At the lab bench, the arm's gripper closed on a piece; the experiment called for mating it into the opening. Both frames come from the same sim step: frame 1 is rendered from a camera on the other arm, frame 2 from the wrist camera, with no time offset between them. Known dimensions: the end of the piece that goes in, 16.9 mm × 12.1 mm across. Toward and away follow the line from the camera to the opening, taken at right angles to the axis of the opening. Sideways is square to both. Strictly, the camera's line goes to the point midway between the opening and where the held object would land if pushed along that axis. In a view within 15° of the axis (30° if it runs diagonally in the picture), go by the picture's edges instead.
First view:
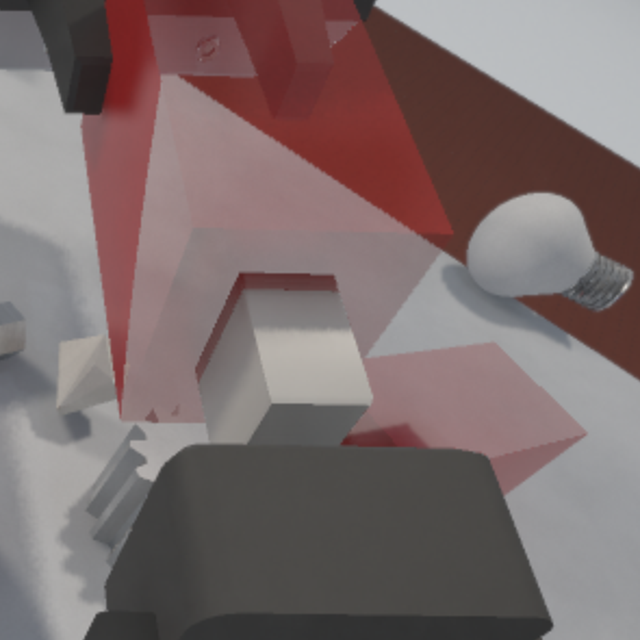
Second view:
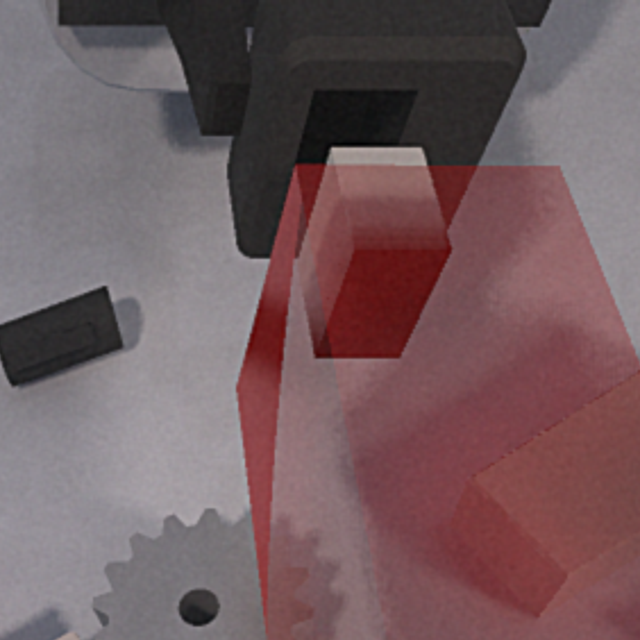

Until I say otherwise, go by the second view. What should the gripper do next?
It's lined up and straight, so push it straight in.
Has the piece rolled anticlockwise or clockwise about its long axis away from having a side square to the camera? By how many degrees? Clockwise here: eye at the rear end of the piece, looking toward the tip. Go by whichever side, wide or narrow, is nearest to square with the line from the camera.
29° clockwise
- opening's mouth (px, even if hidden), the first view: (307, 516)
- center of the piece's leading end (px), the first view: (290, 448)
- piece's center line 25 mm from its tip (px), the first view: (253, 302)
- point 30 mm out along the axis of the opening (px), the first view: (260, 329)
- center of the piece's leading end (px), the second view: (354, 204)
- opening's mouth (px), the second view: (344, 160)
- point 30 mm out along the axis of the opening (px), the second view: (377, 302)
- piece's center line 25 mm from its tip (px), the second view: (384, 330)
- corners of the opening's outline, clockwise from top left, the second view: (314, 89), (419, 89), (369, 221), (279, 221)
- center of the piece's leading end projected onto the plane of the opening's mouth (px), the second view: (344, 160)
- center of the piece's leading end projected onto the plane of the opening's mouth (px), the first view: (307, 516)
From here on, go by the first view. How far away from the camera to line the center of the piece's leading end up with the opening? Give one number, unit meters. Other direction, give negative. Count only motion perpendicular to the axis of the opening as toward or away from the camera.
0.000
